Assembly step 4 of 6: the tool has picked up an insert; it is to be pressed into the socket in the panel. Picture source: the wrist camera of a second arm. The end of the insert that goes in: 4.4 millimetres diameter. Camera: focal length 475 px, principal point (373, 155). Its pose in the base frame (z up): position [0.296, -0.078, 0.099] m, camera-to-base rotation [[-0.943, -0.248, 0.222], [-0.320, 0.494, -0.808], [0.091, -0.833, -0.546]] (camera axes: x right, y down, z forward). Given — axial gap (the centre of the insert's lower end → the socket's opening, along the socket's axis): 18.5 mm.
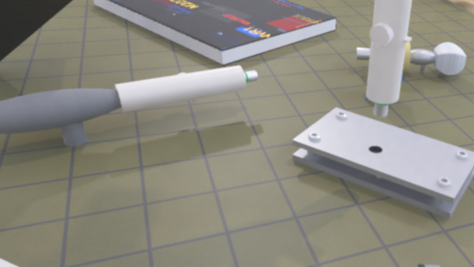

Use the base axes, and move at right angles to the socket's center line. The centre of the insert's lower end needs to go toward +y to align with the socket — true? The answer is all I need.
No
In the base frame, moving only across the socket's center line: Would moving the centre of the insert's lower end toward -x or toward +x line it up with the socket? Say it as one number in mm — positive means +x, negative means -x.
+2.3
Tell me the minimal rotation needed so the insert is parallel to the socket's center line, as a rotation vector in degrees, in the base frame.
[0, 0, 0]
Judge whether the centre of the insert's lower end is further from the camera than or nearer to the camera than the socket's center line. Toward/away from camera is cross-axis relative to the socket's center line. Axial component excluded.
Nearer
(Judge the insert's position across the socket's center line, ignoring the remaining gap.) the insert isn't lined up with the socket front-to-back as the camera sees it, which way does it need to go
back, away from the camera
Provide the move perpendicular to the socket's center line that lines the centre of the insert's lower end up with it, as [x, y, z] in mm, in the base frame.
[2.3, -7.4, 0.0]
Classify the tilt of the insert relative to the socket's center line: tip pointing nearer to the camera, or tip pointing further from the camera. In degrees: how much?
0.0°
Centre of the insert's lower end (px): (380, 114)
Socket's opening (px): (375, 149)
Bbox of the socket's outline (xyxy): [368, 145, 382, 153]
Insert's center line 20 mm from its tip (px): (387, 54)
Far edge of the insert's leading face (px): (380, 110)
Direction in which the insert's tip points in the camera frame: [-0.09, 0.83, 0.55]
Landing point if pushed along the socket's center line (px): (375, 161)
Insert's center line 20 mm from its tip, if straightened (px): (387, 54)
